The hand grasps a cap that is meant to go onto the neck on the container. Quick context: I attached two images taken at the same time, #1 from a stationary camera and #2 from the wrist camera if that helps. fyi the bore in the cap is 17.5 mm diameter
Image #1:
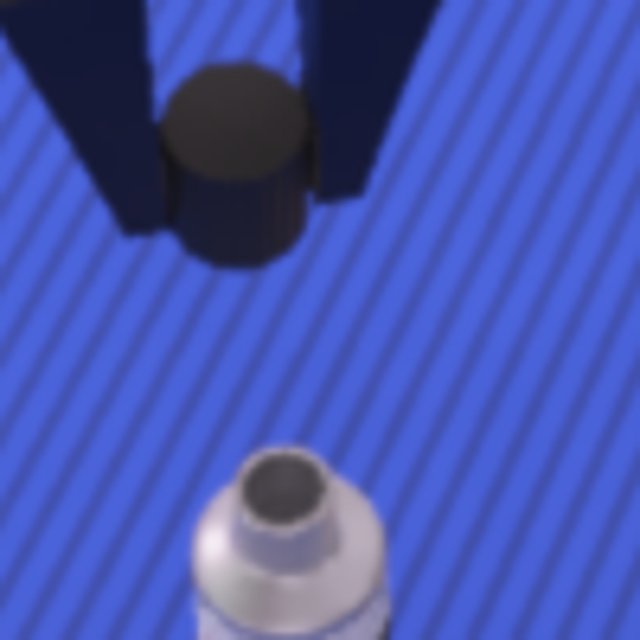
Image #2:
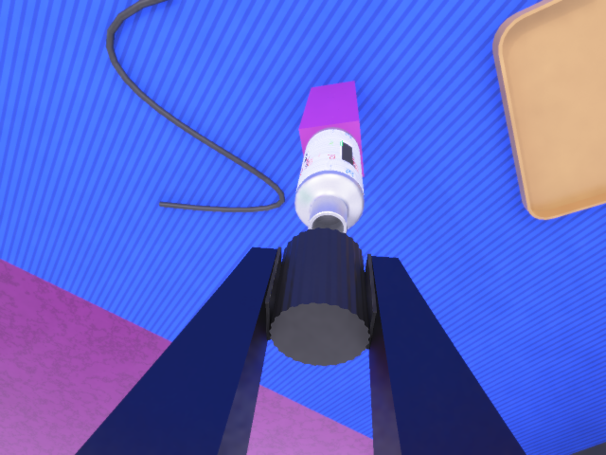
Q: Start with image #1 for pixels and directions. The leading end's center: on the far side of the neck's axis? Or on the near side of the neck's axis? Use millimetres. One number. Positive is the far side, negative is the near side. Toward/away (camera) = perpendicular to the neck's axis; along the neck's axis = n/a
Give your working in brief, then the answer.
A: Image #1: leading end at [239, 211], neck at [283, 488]
Image #2: leading end at [322, 259], neck at [327, 228]
Let g be the gap along the axis, d the offset away from image #1's camera, and s the offset to the right in image #1
s ≈ -3.4 mm
In image #1 it looks 44.1 mm out along the axis: 0.51 g + 0.86 d = 44.1
In image #2 it looks 8.9 mm out along the axis: 0.56 g - 0.82 d + 0.1 s = 8.9
Solving: g = 49.0 mm, d = 22.2 mm
=> 22.2
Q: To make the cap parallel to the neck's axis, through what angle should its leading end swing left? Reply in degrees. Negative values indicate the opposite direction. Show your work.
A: Leading end at [239, 211]
20 mm back along its center line: [235, 142]
If it were straight, that would be at [232, 138]
The difference has a component of 2.8 px right
At about 6.48 px/mm, that's 2.8 / 6.48 = 0.4 mm
Its rear end leans asin(0.4 / 20) = 1° that way, so its leading end points left
=> -1
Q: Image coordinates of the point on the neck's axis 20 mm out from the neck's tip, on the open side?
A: [278, 424]
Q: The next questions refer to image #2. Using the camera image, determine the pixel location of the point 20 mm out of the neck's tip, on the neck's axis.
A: [325, 257]
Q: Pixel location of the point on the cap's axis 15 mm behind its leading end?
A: [320, 299]
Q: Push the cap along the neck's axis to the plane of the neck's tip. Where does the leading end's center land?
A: [328, 181]
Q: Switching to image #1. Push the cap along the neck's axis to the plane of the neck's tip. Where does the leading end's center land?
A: [253, 377]
